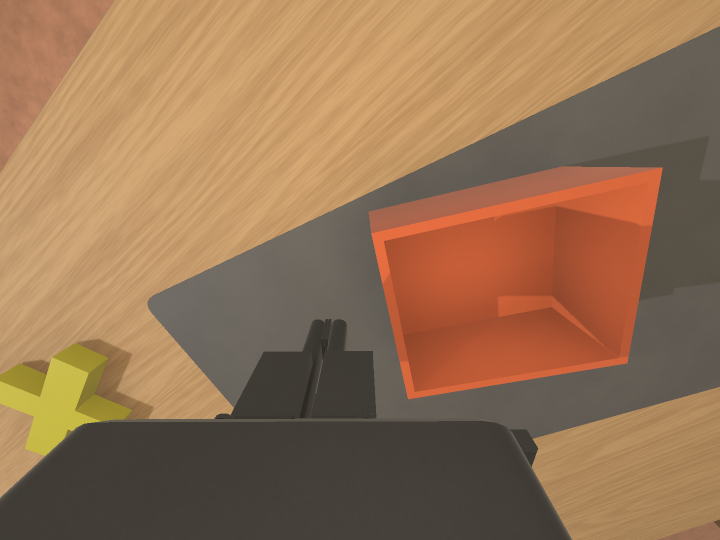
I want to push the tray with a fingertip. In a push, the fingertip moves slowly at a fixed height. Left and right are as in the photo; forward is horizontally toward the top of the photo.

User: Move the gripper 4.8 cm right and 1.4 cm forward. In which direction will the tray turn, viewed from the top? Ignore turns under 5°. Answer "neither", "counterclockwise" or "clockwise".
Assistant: neither

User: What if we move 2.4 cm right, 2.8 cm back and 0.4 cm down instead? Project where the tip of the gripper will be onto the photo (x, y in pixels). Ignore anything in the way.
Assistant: [376, 370]

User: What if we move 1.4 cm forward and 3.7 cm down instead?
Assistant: [335, 274]

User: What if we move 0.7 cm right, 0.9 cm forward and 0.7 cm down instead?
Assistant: [344, 307]
